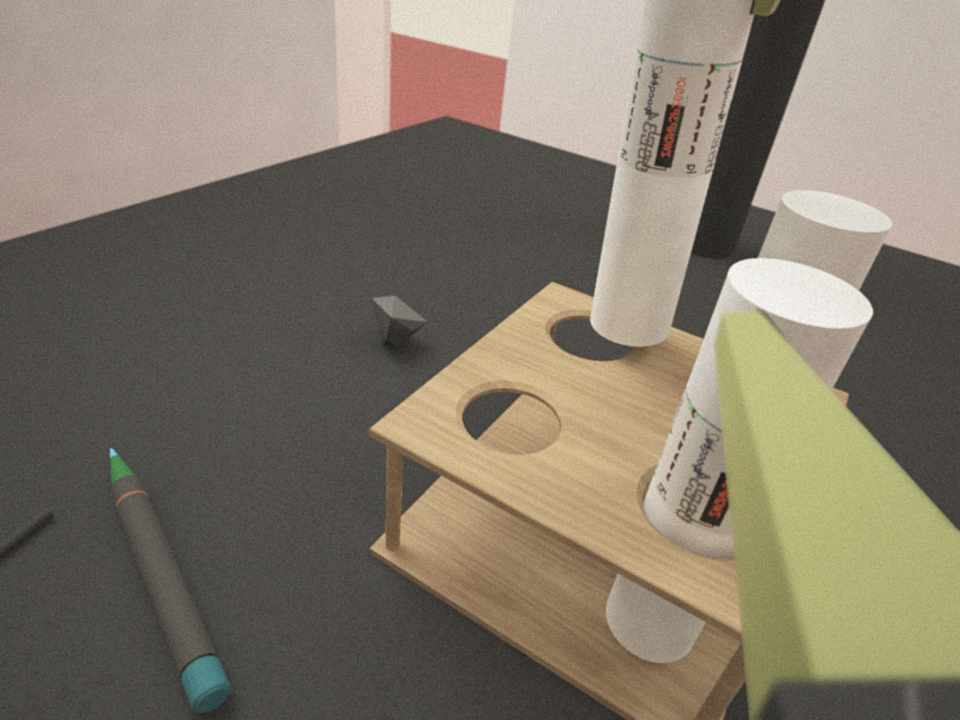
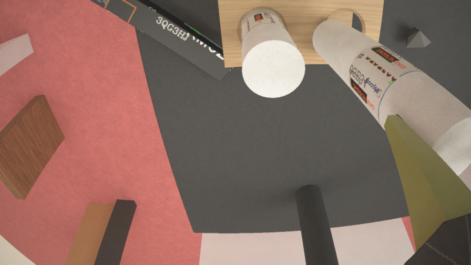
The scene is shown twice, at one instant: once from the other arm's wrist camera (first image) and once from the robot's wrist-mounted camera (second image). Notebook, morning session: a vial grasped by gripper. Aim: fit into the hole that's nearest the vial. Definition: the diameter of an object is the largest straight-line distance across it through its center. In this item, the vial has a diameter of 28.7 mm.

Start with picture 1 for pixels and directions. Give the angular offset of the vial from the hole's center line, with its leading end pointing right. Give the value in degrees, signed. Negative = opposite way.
3
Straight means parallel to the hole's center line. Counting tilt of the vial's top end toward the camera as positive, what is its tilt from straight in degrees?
2°
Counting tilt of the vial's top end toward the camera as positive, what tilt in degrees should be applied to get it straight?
-2°
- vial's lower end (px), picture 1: (629, 326)
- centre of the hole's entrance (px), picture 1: (591, 333)
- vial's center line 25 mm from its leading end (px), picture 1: (642, 265)
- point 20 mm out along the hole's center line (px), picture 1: (602, 287)
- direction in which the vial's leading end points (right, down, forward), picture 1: [-0.04, 0.80, 0.60]
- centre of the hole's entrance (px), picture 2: (344, 31)
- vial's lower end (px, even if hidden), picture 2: (331, 38)
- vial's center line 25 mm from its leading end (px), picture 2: (345, 49)
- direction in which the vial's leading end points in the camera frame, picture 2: [-0.02, -0.58, 0.81]
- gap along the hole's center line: 6.7 mm
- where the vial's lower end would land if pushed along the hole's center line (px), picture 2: (328, 36)
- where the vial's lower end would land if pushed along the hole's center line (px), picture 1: (624, 340)
